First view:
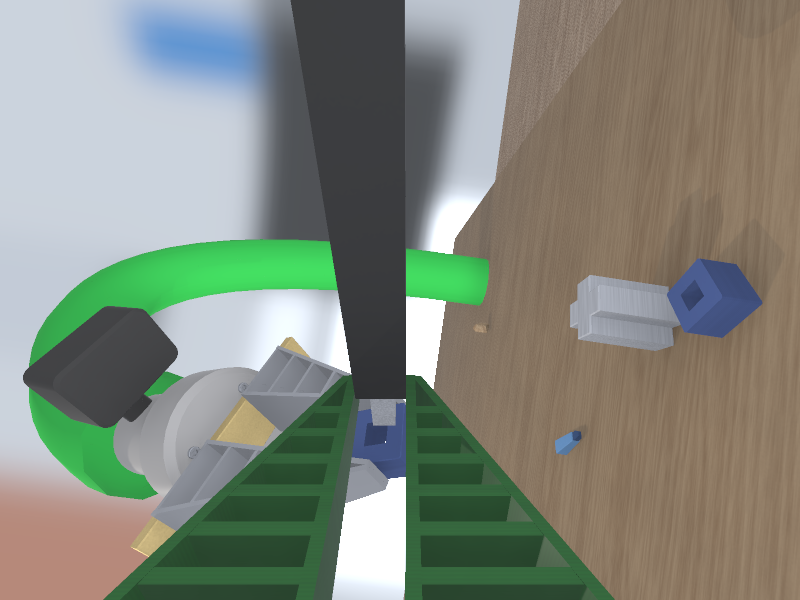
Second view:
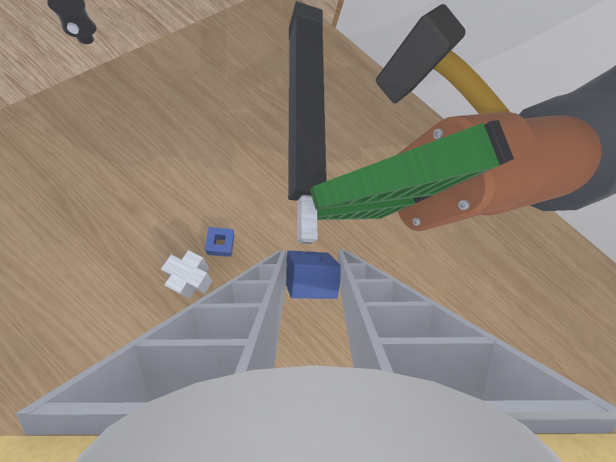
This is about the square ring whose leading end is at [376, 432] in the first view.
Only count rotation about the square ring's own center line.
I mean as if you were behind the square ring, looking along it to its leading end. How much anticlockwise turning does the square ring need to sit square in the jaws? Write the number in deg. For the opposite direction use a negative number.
13.5
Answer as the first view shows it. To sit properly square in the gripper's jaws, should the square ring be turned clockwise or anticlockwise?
Clockwise
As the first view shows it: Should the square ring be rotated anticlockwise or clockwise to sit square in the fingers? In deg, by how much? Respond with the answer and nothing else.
Clockwise, 13.5 degrees
